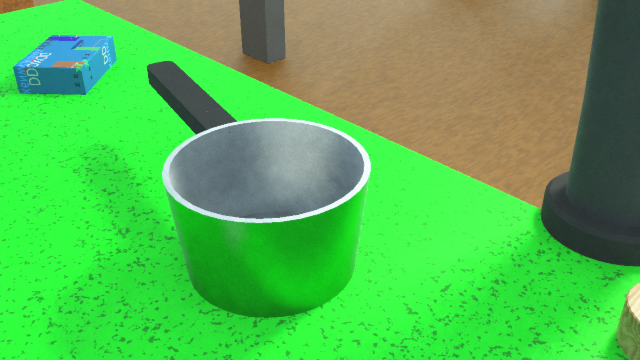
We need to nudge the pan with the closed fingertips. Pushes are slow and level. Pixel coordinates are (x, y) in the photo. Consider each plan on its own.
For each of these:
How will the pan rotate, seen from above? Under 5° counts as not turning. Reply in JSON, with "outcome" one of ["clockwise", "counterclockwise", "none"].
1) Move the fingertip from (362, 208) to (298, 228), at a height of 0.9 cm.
{"outcome": "none"}
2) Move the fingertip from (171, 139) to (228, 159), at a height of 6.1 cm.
{"outcome": "none"}
